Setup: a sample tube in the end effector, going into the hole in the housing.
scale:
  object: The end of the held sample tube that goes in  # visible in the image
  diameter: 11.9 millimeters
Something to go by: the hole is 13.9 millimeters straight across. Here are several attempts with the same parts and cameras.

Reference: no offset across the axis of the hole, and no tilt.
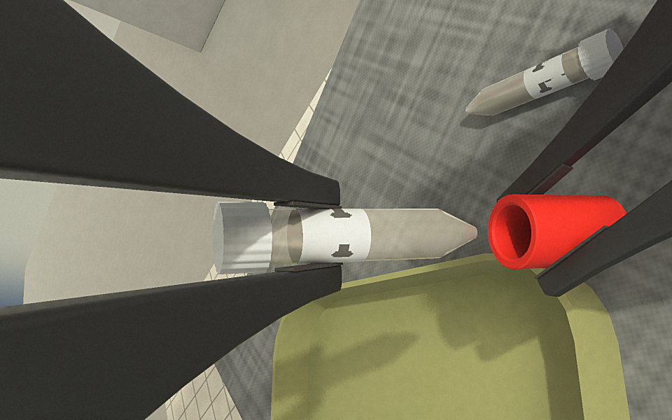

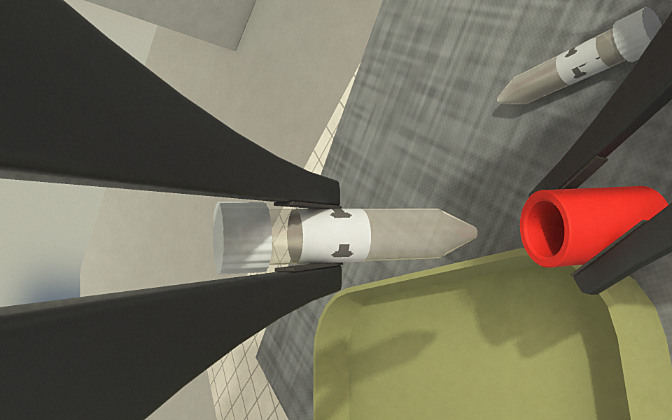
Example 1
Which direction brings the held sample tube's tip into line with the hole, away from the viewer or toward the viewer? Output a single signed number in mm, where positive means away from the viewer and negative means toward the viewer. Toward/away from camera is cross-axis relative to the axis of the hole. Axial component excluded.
-5
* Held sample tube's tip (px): [473, 232]
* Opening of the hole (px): [542, 228]
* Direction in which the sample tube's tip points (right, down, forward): [0.93, 0.00, 0.36]

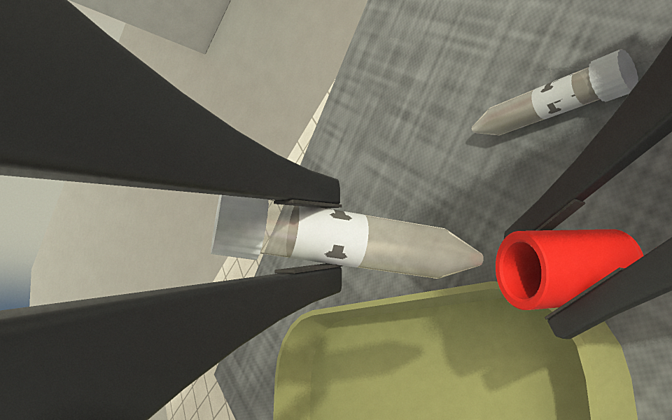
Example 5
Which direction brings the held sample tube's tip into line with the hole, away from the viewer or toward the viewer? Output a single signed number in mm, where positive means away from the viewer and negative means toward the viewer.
-2
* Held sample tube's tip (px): [480, 259]
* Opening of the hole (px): [519, 270]
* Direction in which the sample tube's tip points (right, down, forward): [0.95, 0.16, 0.25]

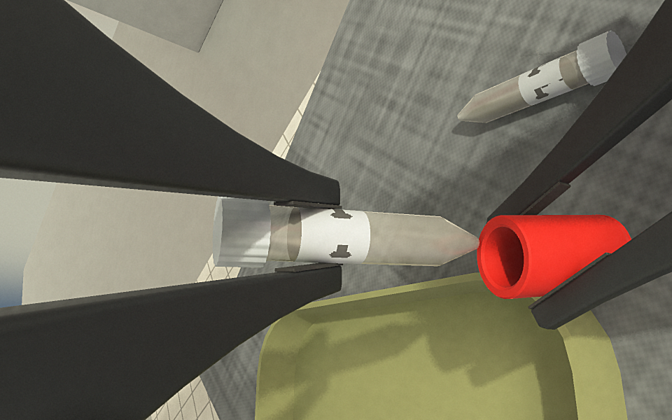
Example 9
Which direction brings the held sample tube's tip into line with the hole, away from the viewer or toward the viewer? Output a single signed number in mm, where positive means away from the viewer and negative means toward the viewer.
-9
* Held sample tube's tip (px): [475, 243]
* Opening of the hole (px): [501, 257]
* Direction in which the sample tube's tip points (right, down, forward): [0.94, 0.06, 0.33]

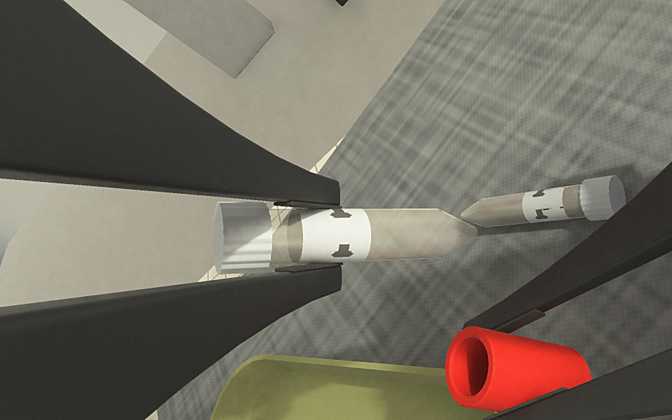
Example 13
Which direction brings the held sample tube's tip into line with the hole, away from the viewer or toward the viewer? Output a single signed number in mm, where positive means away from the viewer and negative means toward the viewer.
-1
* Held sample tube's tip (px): [473, 232]
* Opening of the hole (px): [467, 365]
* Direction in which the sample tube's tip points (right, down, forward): [0.93, 0.00, 0.36]
